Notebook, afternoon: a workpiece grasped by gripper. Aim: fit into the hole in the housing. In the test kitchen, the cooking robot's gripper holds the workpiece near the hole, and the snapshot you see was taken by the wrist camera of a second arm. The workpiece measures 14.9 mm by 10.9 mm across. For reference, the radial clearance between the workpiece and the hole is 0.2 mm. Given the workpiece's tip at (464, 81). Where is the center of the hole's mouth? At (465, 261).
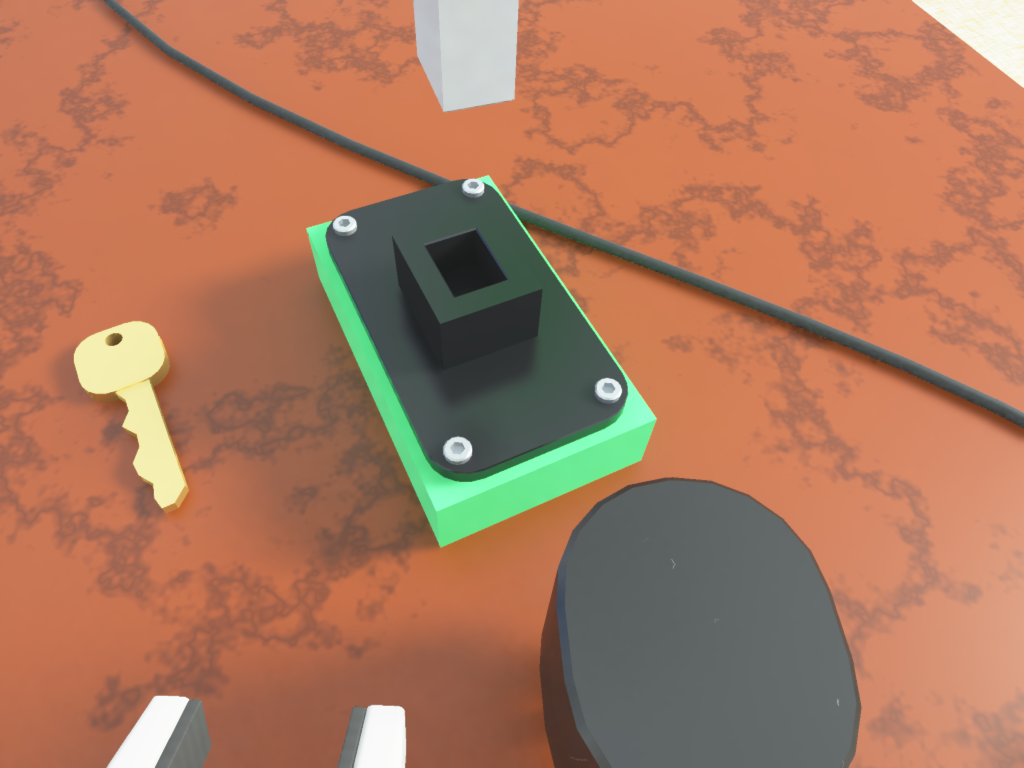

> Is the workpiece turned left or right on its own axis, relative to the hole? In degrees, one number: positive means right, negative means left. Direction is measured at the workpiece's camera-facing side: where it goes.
-7
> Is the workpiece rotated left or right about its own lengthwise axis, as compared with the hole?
Left
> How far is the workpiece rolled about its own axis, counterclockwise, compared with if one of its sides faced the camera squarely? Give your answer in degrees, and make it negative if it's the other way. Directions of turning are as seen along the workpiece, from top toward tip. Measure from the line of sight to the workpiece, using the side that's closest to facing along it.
16
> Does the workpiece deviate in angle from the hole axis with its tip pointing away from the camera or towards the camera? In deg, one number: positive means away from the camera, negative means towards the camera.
0
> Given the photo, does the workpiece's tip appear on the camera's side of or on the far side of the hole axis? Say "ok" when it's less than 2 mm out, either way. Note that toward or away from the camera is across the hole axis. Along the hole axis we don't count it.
ok
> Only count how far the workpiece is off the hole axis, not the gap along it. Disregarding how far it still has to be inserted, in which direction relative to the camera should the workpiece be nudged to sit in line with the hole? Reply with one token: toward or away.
away
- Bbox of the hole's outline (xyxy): [424, 228, 507, 296]
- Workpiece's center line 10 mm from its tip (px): (463, 17)
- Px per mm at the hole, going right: 5.0
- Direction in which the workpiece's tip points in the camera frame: [-0.04, 0.57, 0.82]
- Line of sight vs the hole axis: 44°
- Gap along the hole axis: 40 mm
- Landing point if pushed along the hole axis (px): (468, 264)
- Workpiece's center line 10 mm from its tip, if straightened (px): (463, 17)
